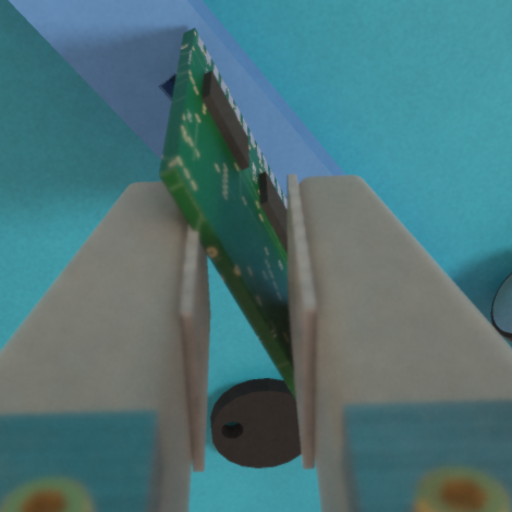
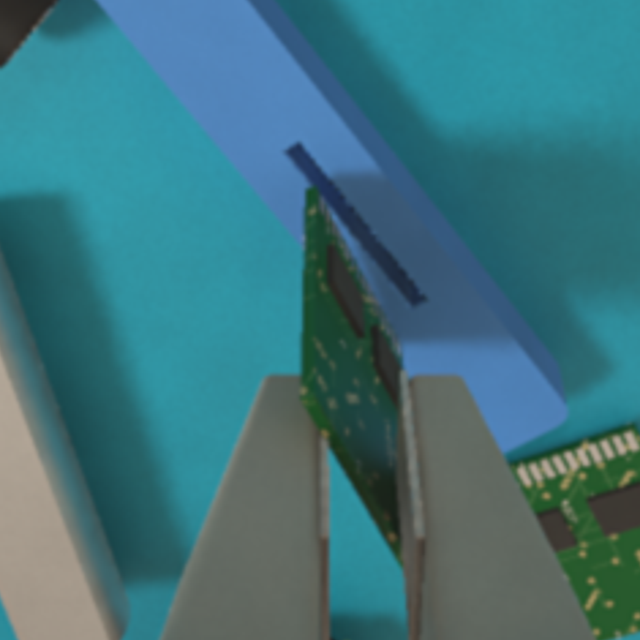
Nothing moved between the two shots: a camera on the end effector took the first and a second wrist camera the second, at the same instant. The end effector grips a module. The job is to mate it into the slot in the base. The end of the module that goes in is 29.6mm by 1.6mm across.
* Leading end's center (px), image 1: (243, 130)
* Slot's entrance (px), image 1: (242, 163)
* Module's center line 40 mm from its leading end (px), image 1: (248, 300)
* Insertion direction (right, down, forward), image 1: [-0.07, -0.54, 0.84]
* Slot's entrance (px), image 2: (357, 227)
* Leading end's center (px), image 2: (354, 268)
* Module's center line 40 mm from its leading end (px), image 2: (365, 490)
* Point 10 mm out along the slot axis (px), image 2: (354, 267)
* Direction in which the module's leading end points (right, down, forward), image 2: [0.00, -0.40, 0.92]
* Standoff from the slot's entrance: 1.8 mm
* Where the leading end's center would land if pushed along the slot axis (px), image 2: (355, 261)
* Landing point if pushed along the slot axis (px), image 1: (242, 125)
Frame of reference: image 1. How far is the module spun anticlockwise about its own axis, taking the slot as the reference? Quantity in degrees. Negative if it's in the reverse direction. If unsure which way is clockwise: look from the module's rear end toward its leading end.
-11.6
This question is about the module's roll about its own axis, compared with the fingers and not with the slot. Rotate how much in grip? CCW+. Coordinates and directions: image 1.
-24.8°
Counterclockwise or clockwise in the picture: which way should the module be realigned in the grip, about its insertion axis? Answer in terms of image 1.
clockwise
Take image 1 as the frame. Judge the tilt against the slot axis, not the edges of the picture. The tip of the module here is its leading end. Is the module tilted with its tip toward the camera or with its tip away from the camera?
It's tilted 2.5° with its tip away from the camera.
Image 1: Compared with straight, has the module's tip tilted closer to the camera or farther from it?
Farther from the camera.
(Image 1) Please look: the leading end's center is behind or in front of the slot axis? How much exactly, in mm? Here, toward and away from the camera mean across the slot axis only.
In front, 5.4 mm
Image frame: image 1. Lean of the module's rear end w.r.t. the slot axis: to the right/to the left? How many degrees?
Left, 3.6°
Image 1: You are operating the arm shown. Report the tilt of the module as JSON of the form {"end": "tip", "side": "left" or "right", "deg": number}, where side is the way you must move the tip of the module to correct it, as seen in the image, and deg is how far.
{"end": "tip", "side": "left", "deg": 3.6}
